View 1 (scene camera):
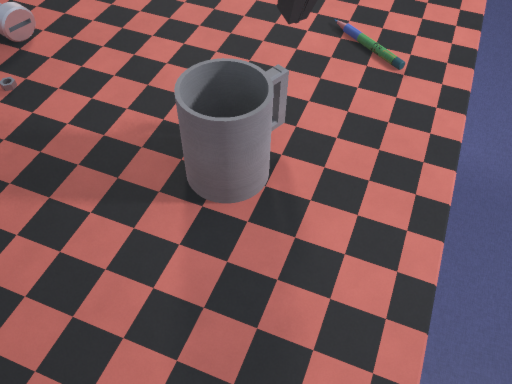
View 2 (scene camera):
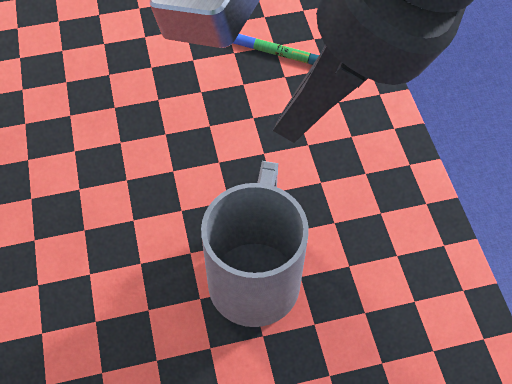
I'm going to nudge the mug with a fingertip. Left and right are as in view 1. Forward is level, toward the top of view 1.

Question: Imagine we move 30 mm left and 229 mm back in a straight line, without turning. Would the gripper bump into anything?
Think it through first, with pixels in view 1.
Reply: Path of the gripper's tip: (291, 14) to (239, 335)
Height above the table: 128 mm to 128 mm
Nothing is in the way.
Answer: No.
